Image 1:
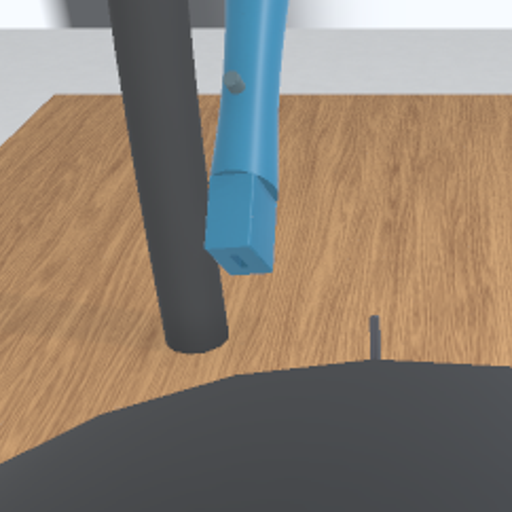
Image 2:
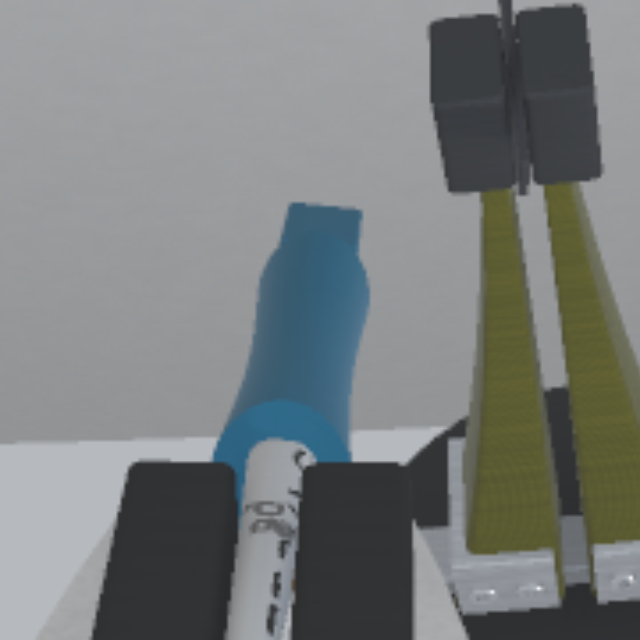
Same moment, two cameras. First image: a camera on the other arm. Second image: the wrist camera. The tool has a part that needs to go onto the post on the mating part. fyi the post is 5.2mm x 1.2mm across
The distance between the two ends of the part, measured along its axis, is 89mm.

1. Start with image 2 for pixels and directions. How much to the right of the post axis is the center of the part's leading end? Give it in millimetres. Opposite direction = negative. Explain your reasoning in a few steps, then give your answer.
Leading end at [321, 256], post at [524, 180]
Gap along the axis ≈ 9.5 mm
Pushed straight on, it lands at [323, 204]
Its miss has a component of 201.8 px to the left
Scale that way ≈ 8.52 px/mm
Offset = 201.8 / 8.52 = 23.7 mm
=> -23.7
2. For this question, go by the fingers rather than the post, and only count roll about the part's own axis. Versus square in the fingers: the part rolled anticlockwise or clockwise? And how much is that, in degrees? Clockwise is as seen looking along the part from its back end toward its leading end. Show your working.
Across its leading end, its midline runs from [284, 252] to [357, 260]
Square in the fingers, that would run from [284, 256] to [357, 256]
So it's rolled about 6° clockwise
=> 6° clockwise
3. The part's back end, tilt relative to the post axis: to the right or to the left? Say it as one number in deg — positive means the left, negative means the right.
1
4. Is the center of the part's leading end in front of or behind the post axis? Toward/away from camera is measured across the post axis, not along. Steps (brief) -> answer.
Image 2: leading end at [321, 256], post at [524, 180]
Image 1: leading end at [239, 261], post at [374, 315]
Let g be the gap along the axis, d the offset away from image 2's camera, and s the offset to the right in image 2
s ≈ -23.7 mm
In image 2 it looks 6.2 mm out along the axis: 0.62 g + 0.78 d + 0.07 s = 6.2
In image 1 it looks 9.5 mm out along the axis: 1.0 g - 0.01 d = 9.5
Solving: g = 9.5 mm, d = 2.5 mm
=> behind
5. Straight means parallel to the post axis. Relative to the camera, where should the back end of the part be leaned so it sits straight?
Away from the camera
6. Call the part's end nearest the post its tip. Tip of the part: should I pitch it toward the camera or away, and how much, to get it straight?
Toward, 21°
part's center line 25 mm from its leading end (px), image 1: [247, 136]
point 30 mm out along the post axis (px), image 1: [373, 145]
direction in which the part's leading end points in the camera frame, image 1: [0.00, 0.96, -0.28]
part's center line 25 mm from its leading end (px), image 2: [306, 337]
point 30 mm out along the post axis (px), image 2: [542, 357]
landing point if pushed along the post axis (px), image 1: [240, 315]
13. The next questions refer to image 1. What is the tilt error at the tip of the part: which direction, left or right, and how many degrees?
Left, 3°
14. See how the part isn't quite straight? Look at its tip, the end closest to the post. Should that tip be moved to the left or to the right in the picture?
Right
